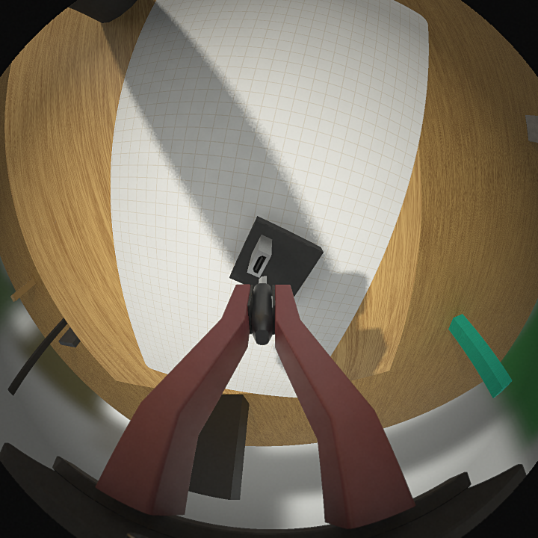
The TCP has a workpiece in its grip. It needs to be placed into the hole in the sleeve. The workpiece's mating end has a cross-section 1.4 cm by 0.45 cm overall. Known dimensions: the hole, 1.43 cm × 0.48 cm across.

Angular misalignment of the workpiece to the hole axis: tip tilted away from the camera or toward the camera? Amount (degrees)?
toward, 1 degree
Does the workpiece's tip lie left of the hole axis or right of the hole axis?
right
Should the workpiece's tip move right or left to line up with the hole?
left
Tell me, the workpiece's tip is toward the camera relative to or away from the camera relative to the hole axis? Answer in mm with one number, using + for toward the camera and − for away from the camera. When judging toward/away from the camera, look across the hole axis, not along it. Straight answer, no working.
-2
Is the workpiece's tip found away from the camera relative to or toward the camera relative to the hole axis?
away
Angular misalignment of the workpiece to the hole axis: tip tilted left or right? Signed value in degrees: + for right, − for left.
-3
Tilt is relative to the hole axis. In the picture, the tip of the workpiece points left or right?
left
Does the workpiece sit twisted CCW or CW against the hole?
It sits twisted 26° CCW.
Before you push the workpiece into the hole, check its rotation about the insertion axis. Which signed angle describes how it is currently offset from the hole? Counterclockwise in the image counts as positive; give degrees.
+26°
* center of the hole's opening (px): [258, 264]
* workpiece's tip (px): [262, 286]
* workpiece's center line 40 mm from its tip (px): [262, 337]
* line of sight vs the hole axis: 27 degrees
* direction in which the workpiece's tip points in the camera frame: [-0.01, -0.49, 0.87]
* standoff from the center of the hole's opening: 24 mm
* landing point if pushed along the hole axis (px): [264, 267]
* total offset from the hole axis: 5 mm
